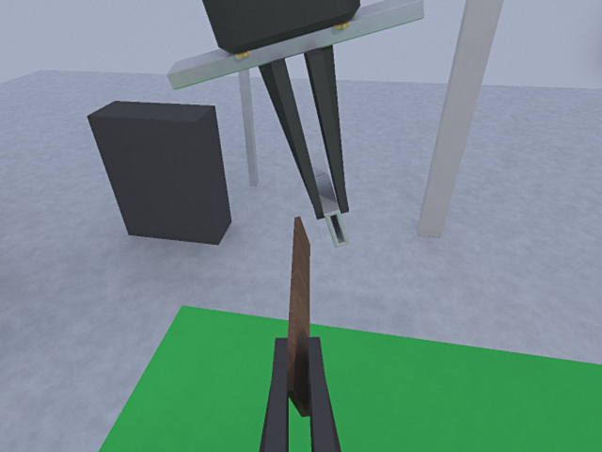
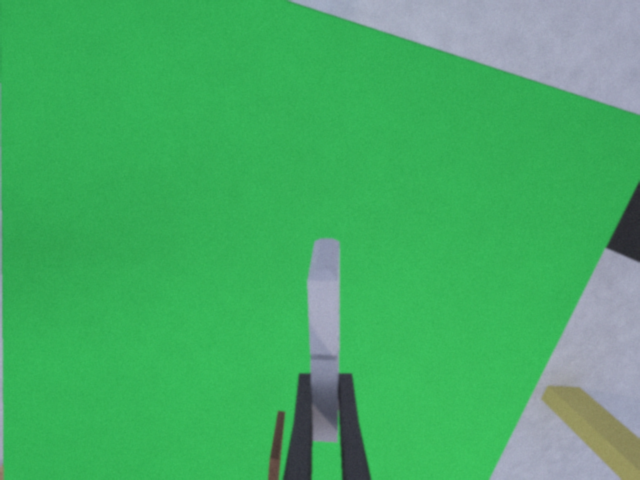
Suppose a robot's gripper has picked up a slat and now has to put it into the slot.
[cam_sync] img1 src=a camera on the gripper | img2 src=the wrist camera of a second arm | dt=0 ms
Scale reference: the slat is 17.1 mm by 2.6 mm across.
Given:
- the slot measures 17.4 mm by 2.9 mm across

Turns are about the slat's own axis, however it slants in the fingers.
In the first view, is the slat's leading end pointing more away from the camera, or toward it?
away
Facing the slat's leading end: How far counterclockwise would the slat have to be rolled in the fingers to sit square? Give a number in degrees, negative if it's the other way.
15
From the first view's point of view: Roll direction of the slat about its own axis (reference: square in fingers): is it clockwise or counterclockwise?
counterclockwise
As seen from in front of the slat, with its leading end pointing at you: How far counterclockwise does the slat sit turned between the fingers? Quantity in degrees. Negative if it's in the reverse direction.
-15
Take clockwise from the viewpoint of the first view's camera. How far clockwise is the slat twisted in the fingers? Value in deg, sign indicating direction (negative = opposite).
-15
